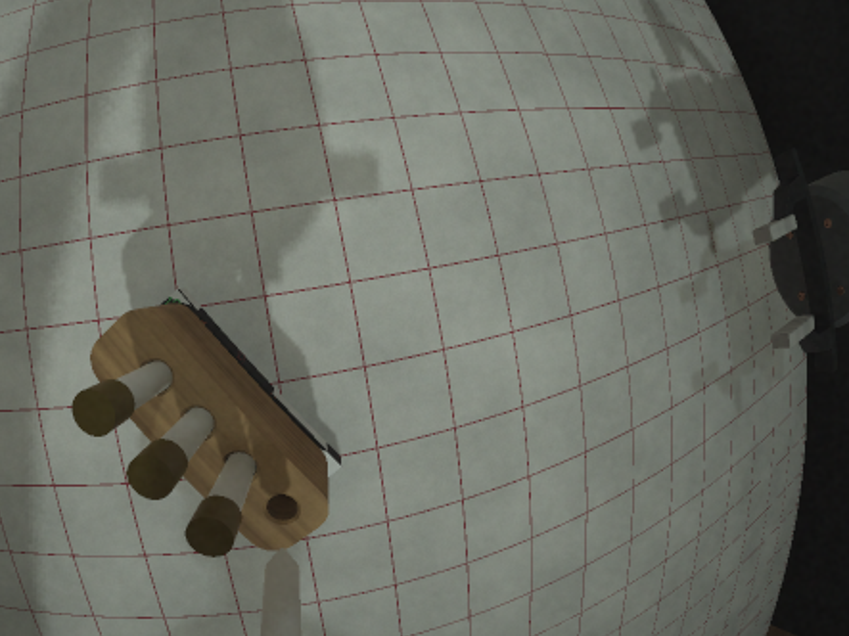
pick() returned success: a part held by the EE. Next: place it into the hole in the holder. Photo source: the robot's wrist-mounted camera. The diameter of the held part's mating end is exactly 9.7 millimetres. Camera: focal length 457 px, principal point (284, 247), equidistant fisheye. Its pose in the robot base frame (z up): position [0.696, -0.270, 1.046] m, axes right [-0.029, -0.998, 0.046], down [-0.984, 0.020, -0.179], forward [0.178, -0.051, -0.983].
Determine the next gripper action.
Swing the part's rear end 5° left and 5° toward the camera, pivoting on its tip. Shift the part 2.2 mm left and 6.5 mm toward the camera. Then guide it straight in.
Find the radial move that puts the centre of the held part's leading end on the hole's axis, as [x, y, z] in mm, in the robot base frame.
[6.7, 1.2, 0.6]
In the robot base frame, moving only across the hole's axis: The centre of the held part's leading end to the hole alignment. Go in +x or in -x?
+x
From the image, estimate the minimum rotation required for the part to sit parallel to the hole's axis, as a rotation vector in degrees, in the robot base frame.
[-4, 6, -1]
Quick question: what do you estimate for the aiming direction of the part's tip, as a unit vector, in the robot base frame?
[0.21, -0.06, -0.98]
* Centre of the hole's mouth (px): (282, 509)
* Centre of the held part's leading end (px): (282, 551)
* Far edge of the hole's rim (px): (280, 521)
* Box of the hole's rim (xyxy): [266, 495, 297, 522]
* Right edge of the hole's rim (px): (297, 511)
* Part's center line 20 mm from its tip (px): (281, 595)
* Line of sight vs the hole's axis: 29°
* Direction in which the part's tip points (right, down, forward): [0.01, -0.03, 1.00]
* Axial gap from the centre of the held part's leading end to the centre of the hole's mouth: 15.4 mm
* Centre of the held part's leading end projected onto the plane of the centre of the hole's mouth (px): (286, 526)
